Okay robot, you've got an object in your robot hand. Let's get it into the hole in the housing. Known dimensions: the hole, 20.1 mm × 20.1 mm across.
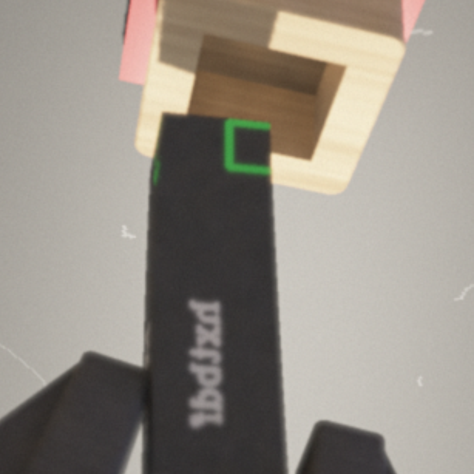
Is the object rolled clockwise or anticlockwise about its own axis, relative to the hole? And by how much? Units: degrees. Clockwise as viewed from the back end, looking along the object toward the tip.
0 deg
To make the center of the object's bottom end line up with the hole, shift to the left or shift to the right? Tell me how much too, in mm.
6.4 mm right
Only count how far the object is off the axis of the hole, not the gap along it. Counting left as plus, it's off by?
6.4 mm
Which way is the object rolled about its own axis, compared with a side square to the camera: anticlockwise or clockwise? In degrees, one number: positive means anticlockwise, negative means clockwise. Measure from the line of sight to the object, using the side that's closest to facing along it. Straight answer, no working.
-9
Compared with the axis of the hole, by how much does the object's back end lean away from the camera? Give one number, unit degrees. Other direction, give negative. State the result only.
+7
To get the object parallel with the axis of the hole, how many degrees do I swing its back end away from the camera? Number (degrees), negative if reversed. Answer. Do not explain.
-7
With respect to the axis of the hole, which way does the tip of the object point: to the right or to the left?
Left
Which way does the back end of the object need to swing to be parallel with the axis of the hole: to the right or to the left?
Left
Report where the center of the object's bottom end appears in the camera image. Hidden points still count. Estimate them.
[207, 146]
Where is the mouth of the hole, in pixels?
[260, 101]
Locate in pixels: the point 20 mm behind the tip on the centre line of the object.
[207, 278]
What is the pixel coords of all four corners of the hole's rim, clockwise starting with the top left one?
[203, 33], [348, 65], [311, 162], [181, 134]
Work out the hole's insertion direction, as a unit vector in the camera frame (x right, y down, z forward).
[0.03, -0.68, 0.74]
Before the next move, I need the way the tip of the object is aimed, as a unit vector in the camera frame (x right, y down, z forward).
[-0.07, -0.78, 0.62]
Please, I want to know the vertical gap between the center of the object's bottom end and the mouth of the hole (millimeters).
9.3
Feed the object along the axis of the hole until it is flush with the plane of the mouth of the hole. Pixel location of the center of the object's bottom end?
[215, 100]
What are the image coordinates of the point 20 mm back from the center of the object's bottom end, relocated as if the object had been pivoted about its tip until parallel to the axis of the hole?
[187, 265]
